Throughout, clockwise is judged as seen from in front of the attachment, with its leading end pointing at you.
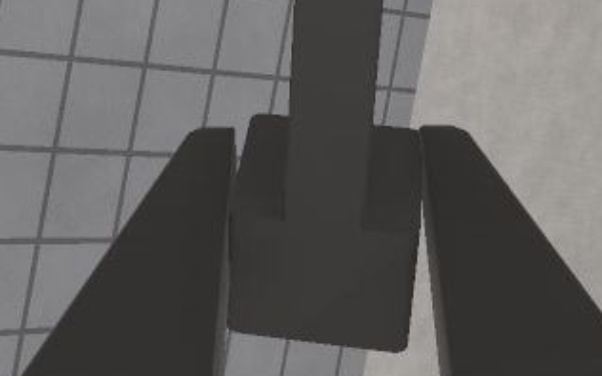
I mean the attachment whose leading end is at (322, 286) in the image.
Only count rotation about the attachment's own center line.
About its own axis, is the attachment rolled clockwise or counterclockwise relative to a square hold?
Counterclockwise

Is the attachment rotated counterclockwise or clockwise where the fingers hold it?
Counterclockwise

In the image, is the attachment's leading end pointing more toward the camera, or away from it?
Away
